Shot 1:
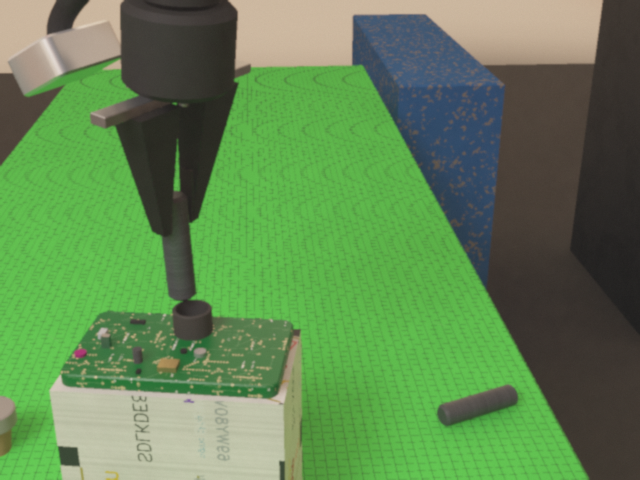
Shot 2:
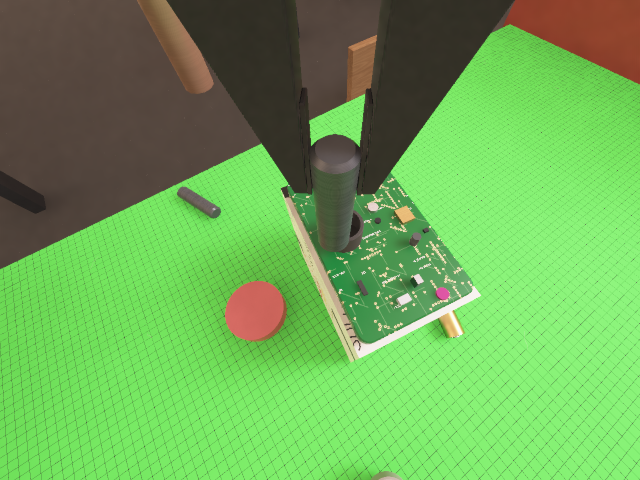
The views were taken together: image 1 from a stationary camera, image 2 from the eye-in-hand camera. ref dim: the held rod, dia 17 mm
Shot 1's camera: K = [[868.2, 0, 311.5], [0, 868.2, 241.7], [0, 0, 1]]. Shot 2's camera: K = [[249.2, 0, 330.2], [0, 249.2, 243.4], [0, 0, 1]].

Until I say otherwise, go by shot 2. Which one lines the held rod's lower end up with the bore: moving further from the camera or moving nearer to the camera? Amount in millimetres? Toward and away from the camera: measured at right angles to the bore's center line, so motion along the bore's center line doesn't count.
further, 11.5 mm

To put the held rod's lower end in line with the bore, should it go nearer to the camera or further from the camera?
further

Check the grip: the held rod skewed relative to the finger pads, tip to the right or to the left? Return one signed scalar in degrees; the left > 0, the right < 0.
0

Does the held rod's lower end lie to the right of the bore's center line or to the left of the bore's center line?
left

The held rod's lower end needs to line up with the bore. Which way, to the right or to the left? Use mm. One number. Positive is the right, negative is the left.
5.9

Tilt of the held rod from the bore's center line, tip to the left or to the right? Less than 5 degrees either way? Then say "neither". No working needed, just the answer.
neither

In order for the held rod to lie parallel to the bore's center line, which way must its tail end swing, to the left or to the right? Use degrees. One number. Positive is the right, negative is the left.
-2

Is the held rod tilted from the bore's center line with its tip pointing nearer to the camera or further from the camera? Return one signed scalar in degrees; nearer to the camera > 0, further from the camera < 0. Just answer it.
-1
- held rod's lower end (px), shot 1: [182, 296]
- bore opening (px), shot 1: [192, 308]
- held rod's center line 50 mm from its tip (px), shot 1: [174, 219]
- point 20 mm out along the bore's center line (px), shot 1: [190, 277]
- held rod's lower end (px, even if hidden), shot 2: [333, 239]
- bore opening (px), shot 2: [343, 223]
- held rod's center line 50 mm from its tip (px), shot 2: [334, 180]
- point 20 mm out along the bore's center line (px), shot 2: [344, 203]
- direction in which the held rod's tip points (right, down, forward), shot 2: [0.00, 0.43, 0.90]
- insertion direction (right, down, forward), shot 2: [0.03, 0.45, 0.89]
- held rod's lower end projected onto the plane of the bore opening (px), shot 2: [333, 241]
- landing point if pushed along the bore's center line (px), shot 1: [183, 299]

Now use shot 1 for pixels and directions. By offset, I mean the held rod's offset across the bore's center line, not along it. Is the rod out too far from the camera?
Yes

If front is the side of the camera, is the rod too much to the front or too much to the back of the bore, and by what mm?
Too much to the back, 11.9 mm.
